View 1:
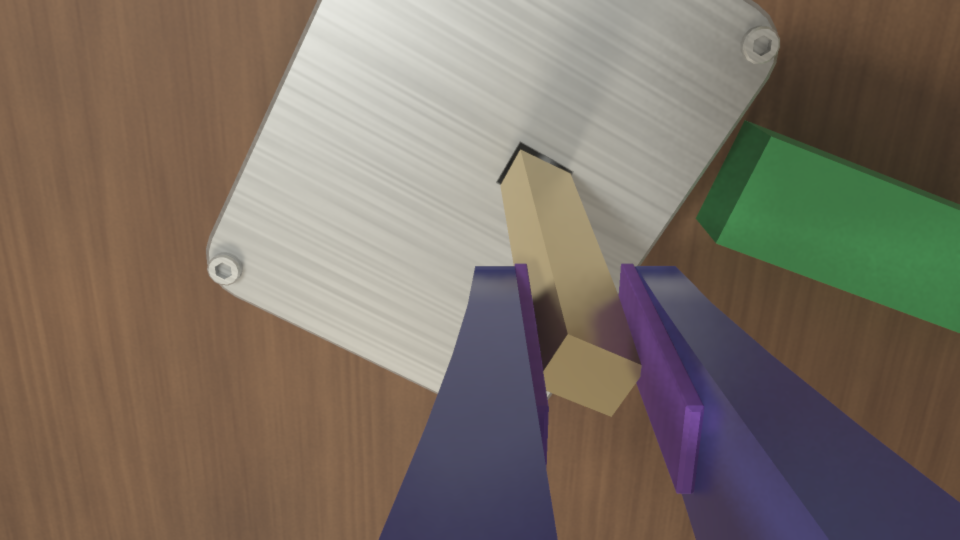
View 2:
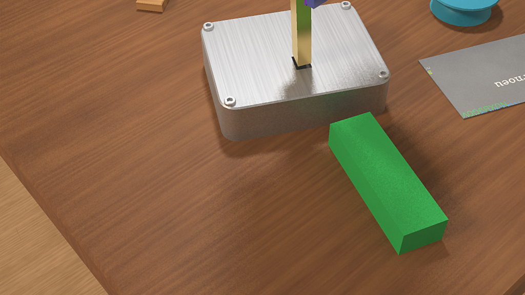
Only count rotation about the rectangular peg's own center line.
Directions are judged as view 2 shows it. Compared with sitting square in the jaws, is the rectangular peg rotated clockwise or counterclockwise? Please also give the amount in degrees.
clockwise, 27 deg

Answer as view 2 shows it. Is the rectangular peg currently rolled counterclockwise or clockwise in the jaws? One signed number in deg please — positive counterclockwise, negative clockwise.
-27

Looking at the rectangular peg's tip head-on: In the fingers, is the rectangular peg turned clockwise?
no

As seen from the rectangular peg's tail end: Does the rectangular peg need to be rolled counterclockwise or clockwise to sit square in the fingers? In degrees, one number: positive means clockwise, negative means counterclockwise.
-27
